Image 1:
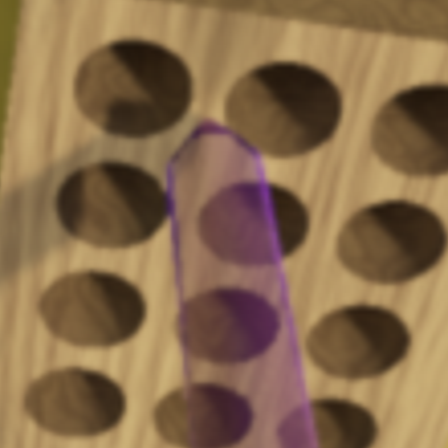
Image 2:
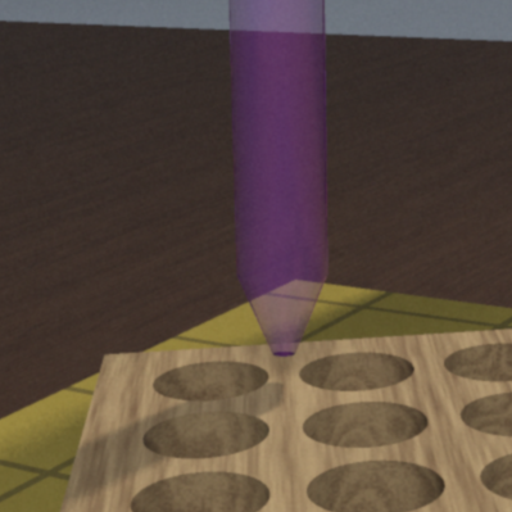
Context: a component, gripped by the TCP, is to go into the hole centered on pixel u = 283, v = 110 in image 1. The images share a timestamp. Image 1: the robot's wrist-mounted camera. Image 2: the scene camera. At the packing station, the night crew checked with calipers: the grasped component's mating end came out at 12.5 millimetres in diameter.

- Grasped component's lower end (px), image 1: [208, 128]
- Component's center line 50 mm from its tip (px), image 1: [244, 379]
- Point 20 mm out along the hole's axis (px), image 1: [291, 203]
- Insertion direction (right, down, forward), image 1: [-0.01, -0.59, 0.81]
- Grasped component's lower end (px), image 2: [283, 353]
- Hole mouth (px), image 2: [356, 371]
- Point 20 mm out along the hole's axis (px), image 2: [349, 233]
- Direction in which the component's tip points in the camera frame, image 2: [0.00, 0.95, 0.30]
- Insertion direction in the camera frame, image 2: [0.04, 0.92, 0.39]
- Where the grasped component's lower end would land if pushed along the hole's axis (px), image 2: [285, 380]
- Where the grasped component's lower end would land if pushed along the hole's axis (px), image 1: [208, 111]

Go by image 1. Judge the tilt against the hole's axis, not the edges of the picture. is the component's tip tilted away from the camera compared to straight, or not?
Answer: yes

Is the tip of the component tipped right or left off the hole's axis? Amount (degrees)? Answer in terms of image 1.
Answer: Left, 4°

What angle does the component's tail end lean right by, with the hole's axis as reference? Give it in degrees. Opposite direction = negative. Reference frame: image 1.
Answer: 4

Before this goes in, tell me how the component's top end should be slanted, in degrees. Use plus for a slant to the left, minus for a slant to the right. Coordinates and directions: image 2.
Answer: +3°

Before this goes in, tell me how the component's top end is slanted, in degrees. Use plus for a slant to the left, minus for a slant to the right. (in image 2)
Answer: -3°
